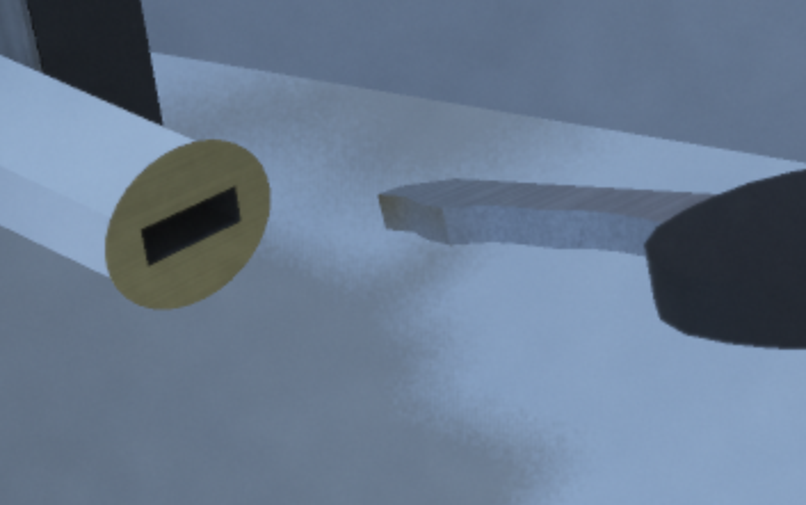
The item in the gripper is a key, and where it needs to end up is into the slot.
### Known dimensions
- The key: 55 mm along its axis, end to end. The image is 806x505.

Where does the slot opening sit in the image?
[192, 225]
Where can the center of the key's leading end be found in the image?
[393, 207]
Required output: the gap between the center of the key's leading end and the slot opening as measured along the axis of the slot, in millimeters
9.8 mm
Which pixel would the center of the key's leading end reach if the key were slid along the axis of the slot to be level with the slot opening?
[293, 164]
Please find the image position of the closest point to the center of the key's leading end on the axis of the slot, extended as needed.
[296, 272]
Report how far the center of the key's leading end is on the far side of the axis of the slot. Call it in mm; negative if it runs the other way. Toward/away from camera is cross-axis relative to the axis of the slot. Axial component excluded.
+5.5
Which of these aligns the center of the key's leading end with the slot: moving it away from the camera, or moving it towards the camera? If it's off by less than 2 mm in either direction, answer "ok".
Towards
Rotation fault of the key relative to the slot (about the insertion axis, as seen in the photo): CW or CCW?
CW
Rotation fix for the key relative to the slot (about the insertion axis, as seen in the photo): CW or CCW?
CCW
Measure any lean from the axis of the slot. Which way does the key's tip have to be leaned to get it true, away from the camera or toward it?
Toward
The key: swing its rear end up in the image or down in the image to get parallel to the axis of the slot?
Down
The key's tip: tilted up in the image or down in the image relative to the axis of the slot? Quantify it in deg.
Down, 13 degrees
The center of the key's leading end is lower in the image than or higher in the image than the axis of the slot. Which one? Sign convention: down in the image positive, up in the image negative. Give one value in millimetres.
-7.1
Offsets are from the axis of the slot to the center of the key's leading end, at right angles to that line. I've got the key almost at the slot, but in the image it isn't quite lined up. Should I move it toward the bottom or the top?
bottom
